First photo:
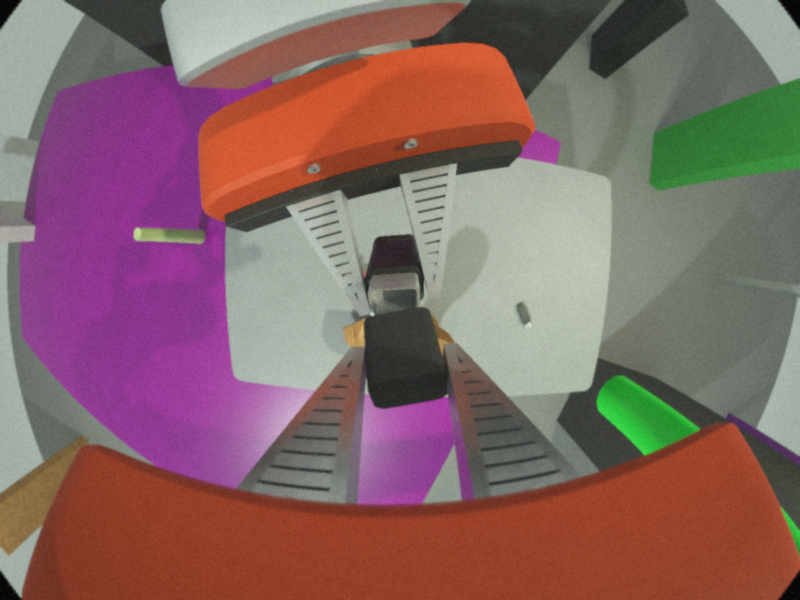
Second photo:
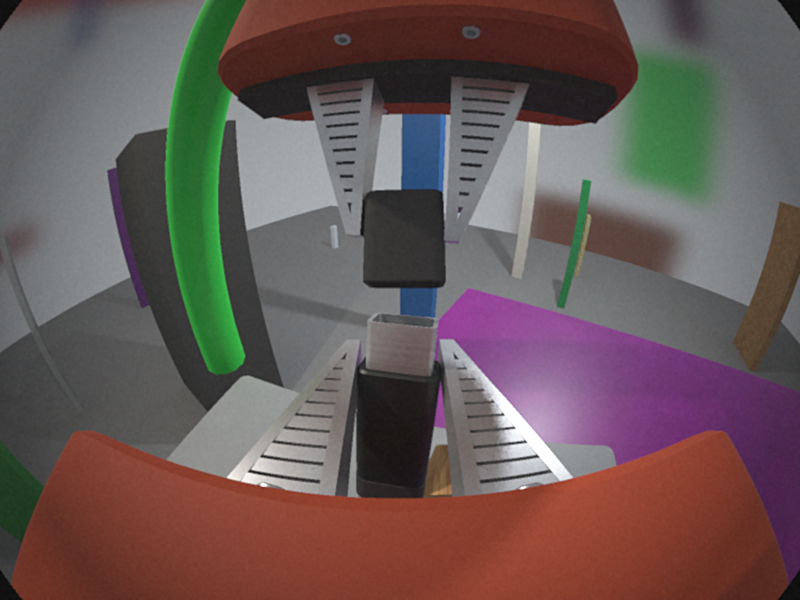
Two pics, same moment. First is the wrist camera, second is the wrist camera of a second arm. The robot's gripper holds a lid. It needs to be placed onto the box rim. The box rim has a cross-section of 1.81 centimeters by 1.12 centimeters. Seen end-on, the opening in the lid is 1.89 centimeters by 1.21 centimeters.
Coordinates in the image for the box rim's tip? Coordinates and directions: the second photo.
(404,319)

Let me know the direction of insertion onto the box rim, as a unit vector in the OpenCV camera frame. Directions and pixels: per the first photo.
[-0.01, -0.46, 0.89]

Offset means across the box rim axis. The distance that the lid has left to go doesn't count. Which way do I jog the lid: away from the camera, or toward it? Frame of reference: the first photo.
toward

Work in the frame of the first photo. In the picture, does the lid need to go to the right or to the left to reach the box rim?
It needs to go to the left.

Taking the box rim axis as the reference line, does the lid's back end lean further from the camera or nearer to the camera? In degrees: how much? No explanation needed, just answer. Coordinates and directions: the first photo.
further, 14.4°

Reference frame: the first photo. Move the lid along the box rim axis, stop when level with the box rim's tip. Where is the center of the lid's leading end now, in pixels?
(398,313)

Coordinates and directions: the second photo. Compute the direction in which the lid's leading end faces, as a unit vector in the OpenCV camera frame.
[-0.01, 1.00, -0.09]

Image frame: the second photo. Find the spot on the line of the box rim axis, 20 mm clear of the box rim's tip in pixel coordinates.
(409,244)

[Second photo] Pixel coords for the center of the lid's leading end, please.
(404,285)

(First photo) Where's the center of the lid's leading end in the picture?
(398,326)

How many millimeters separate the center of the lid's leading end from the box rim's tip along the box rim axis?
8.8 mm

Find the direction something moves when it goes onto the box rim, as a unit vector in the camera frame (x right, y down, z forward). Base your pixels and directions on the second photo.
[-0.07, 0.98, 0.18]

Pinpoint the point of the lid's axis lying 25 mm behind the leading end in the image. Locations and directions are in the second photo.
(405,201)

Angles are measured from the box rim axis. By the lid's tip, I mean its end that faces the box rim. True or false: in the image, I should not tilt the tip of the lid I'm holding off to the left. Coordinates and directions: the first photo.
True

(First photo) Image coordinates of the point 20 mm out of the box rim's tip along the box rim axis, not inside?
(393,334)

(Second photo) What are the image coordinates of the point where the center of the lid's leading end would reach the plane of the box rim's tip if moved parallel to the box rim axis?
(402,315)

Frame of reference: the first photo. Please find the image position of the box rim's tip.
(394,302)

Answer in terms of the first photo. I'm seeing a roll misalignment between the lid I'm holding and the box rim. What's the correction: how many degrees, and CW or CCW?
4.6° CW

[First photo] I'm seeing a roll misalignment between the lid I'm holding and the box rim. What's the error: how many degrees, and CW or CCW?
4.6° CCW

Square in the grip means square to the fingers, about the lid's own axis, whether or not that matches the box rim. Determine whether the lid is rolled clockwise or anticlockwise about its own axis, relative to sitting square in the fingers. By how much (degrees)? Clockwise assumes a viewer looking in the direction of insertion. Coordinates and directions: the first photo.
anticlockwise, 5.5°
